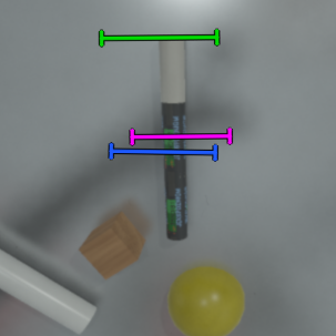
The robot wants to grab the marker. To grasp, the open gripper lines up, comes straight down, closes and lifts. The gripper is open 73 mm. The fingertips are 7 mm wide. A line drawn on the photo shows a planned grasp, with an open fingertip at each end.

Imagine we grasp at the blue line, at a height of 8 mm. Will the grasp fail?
No
